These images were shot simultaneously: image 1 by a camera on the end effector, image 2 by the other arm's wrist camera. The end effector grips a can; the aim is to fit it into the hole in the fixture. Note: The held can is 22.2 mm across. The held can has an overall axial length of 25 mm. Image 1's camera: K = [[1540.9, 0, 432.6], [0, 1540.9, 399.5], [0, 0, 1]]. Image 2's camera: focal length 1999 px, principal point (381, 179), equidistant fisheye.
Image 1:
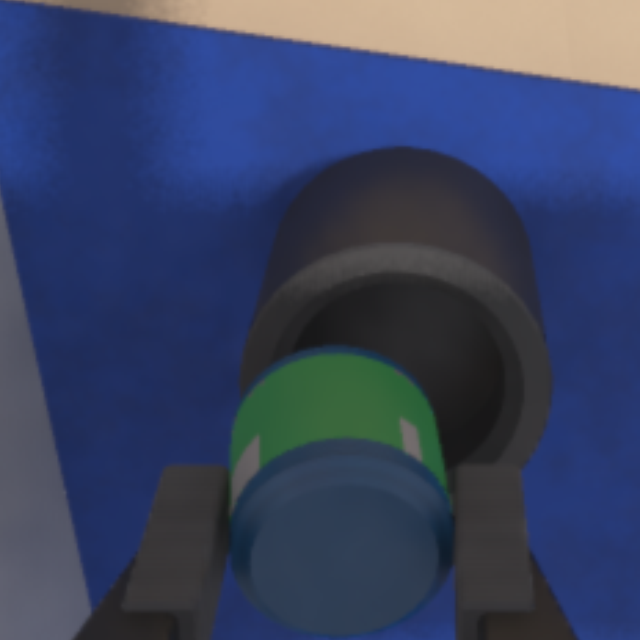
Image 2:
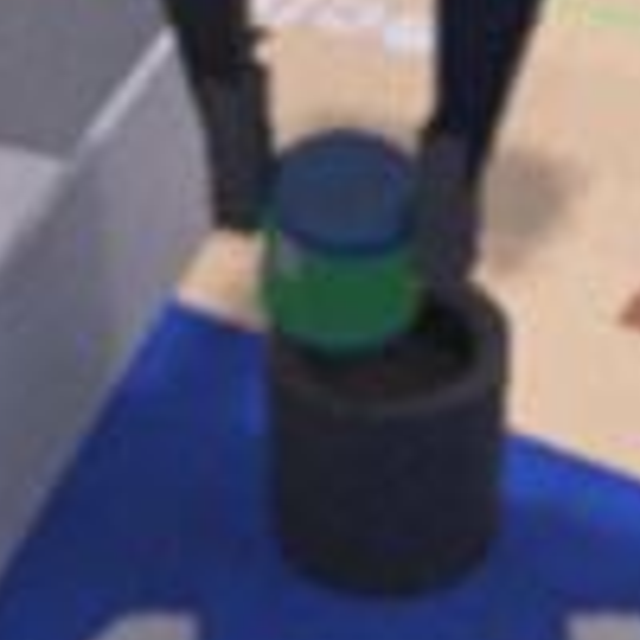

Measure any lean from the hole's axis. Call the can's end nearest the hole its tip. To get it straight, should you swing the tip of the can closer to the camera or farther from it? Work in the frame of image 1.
farther

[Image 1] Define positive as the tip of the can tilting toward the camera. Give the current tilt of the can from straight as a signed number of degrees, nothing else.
5

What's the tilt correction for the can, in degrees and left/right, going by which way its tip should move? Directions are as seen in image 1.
6° right

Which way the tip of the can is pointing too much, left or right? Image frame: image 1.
It points too much to the left.

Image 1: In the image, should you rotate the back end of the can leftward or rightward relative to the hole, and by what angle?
Leftward, 6°

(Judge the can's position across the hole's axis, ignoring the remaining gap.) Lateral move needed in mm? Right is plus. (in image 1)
6.6 mm

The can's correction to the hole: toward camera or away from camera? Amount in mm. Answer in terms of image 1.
Toward camera, 2.9 mm.
